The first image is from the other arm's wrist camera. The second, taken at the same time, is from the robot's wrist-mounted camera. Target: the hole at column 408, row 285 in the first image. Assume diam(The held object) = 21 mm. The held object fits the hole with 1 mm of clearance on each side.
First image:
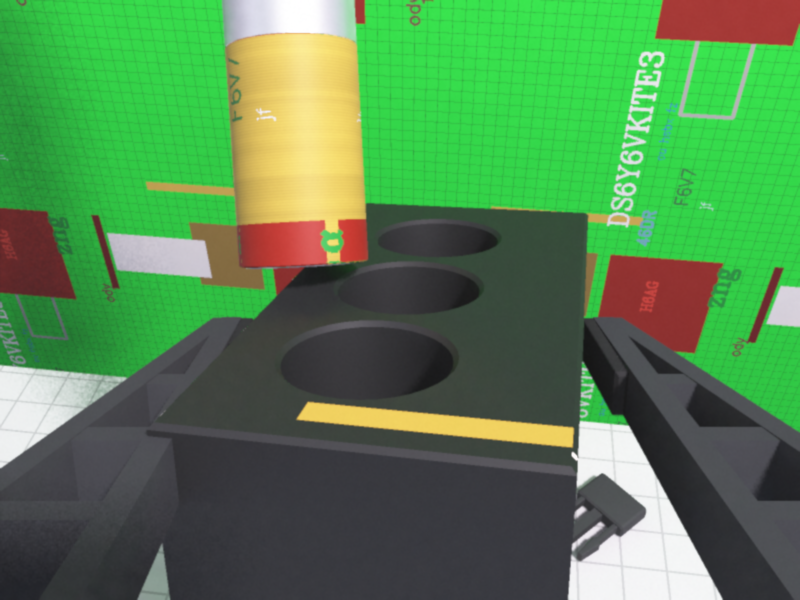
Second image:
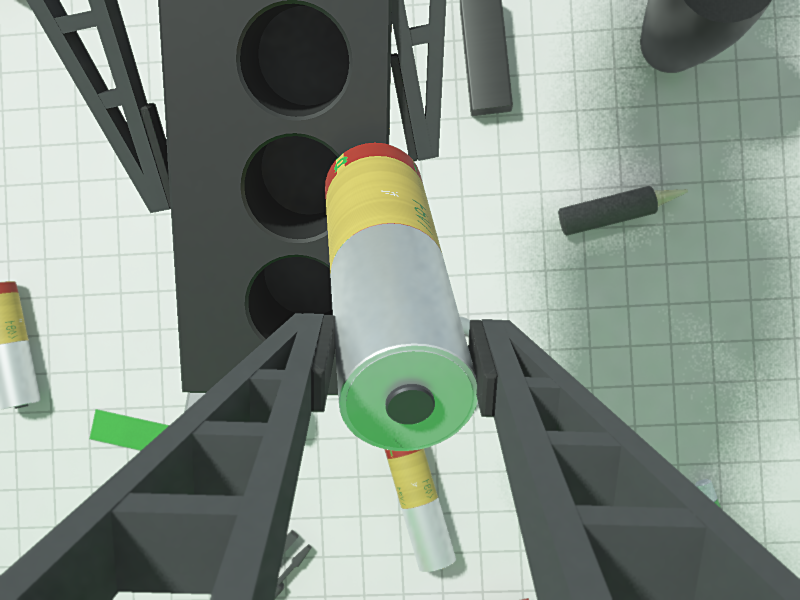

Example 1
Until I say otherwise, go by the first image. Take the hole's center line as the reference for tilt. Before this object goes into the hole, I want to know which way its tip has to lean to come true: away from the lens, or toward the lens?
Away from the lens
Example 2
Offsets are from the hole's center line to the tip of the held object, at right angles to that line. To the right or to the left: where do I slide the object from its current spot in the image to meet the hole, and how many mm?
To the right, 16.8 mm
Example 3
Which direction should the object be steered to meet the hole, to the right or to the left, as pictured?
It should be steered to the right.
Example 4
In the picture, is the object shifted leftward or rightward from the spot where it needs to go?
It's shifted leftward.
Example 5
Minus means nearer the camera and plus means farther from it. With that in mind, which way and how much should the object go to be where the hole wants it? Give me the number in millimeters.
-3.3 mm
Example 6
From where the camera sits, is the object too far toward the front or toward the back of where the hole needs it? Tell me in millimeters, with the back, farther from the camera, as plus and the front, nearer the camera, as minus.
+3.3 mm
